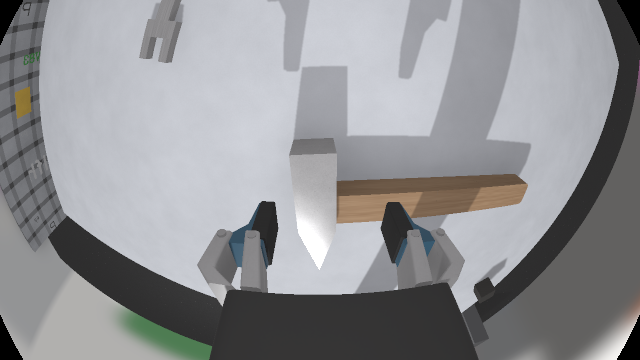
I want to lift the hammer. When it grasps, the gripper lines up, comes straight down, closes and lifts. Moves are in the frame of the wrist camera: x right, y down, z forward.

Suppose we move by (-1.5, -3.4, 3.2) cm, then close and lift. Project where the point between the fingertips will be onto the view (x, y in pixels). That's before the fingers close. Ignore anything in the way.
(308, 161)

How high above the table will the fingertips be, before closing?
0.3 cm

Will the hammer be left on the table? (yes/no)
no

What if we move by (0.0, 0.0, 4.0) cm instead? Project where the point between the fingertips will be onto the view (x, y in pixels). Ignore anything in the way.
(328, 207)

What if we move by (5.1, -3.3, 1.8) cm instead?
(403, 162)

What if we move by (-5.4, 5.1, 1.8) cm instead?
(254, 278)
